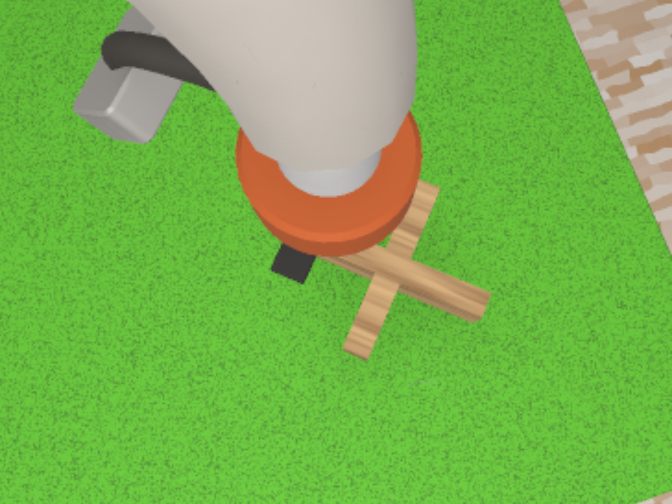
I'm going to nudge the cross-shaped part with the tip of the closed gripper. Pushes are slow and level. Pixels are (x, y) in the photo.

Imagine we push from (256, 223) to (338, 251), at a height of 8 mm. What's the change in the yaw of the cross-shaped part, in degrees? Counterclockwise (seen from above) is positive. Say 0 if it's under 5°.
0
